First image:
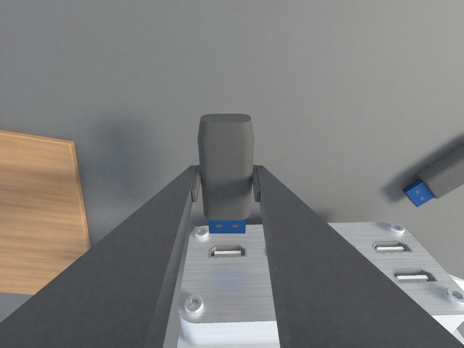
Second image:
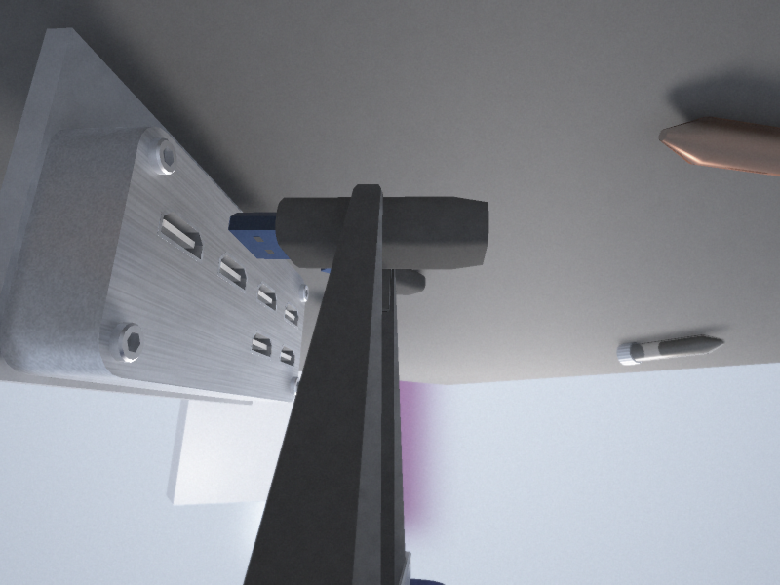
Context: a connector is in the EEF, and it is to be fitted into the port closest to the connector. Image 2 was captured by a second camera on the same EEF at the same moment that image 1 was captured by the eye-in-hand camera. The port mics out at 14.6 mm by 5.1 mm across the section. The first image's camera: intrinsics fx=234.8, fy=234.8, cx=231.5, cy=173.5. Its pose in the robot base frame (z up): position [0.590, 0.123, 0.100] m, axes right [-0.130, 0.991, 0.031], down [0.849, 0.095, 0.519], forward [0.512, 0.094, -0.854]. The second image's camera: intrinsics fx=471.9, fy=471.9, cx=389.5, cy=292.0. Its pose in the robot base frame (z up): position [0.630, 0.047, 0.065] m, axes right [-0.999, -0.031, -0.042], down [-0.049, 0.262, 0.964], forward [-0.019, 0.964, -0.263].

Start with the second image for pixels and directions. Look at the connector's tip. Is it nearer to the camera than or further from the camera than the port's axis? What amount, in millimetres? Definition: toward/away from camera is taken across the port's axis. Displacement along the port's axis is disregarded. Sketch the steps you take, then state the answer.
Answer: The second image: tip at x=244, y=234, port at x=184, y=234
The first image: tip at x=227, y=229, port at x=227, y=251
Let g be the gap along the axis, d the offset away from the second image's camera, and s the offset downward in the second image
s ≈ 0.0 mm
In the second image it looks 10.6 mm out along the axis: 0.87 g + 0.49 d = 10.6
In the first image it looks 0.0 mm across the axis (right is positive): 0.92 d + 0.38 s = 0.0
Solving: g = 12.2 mm, d = 0.0 mm
Answer: 0.0 mm
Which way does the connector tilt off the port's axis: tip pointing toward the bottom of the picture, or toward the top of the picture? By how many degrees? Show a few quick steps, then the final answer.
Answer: Tip at x=244, y=234
30 mm back along its center line: x=400, y=234
If it were straight, that would be at x=400, y=234
The difference has a component of 0.0 px toward the top of the picture
At about 5.46 px/mm, that's 0.0 / 5.46 = 0.0 mm
Its rear end leans asin(0.0 / 30) = 0° that way
Answer: 0°
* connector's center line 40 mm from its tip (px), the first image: x=226, y=134
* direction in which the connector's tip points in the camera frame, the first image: [0.00, 0.85, 0.52]
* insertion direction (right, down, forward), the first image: [0.00, 0.85, 0.52]
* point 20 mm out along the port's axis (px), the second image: x=284, y=234
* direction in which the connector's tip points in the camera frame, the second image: [-0.99, -0.01, 0.11]
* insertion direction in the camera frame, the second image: [-0.99, -0.01, 0.11]
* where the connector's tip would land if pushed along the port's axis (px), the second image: x=184, y=234
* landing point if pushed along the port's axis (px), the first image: x=227, y=251
